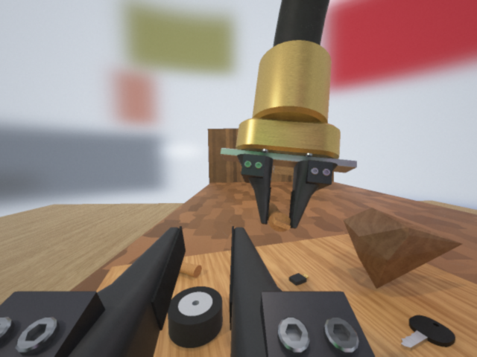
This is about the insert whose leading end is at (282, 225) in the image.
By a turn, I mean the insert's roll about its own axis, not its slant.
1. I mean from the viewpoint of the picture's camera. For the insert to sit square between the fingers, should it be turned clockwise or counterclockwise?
counterclockwise
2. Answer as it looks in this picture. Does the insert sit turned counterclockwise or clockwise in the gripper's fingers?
clockwise
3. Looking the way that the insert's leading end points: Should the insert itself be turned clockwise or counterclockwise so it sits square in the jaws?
clockwise
